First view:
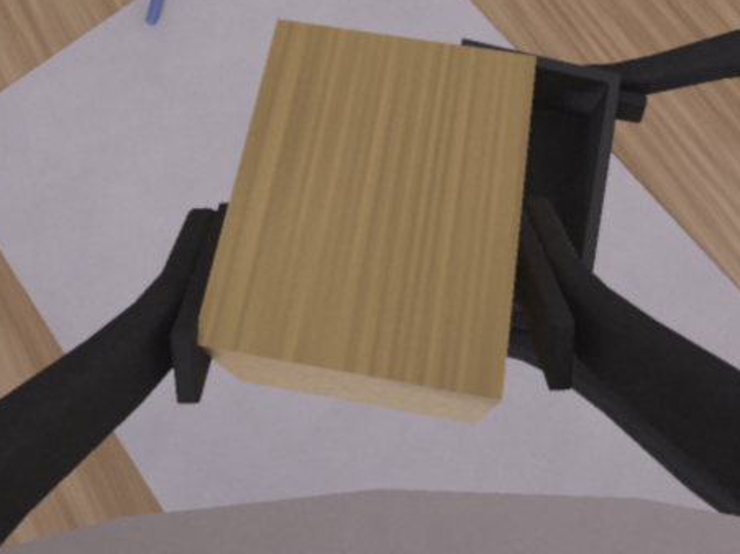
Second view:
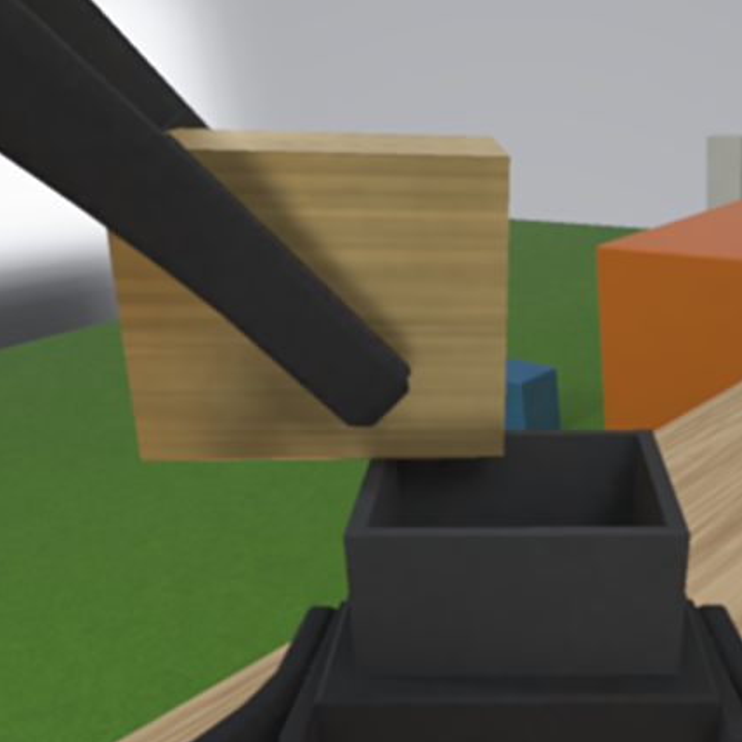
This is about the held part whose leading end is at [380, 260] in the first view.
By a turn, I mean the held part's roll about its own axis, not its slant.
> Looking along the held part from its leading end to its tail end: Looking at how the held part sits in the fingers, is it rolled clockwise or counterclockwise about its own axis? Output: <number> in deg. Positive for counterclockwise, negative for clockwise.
12

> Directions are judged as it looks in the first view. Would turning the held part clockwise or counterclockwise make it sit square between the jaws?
Counterclockwise
